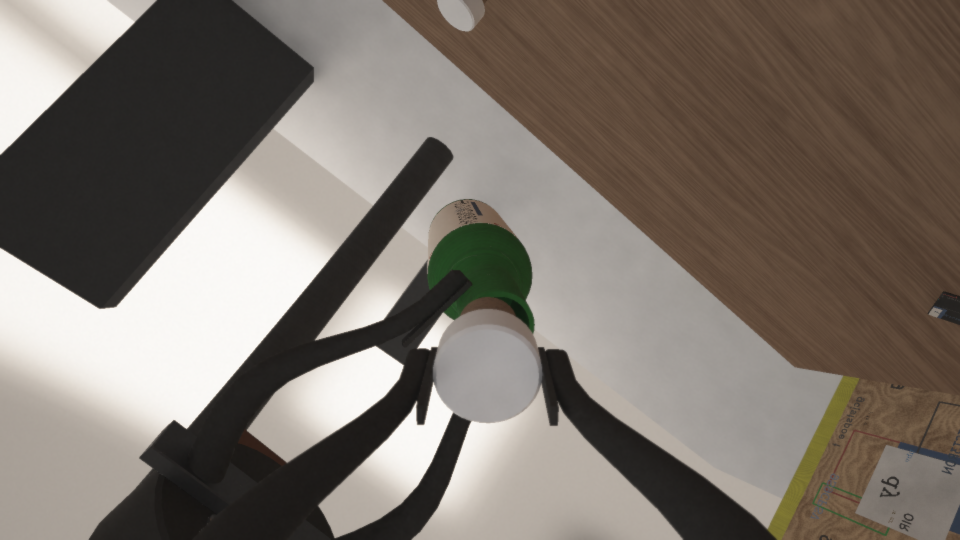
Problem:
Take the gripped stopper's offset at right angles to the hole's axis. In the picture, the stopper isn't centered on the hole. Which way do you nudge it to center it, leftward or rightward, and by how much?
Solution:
Rightward, 3.0 mm
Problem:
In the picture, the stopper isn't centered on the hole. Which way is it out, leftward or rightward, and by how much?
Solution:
Leftward, 3.0 mm
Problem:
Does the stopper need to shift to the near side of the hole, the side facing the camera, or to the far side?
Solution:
far
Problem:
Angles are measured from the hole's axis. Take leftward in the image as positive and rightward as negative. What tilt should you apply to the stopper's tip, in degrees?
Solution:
6°
